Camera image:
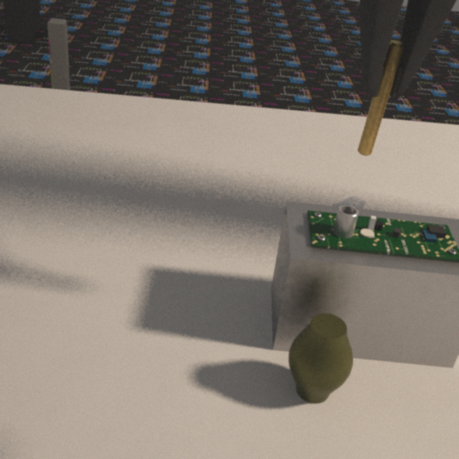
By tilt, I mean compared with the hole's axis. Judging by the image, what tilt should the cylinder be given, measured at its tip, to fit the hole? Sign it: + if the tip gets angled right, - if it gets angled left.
3°

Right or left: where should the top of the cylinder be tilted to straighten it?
left

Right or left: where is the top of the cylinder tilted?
right

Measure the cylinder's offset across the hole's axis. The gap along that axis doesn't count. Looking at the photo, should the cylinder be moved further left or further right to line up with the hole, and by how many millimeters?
Further left, 0.9 mm
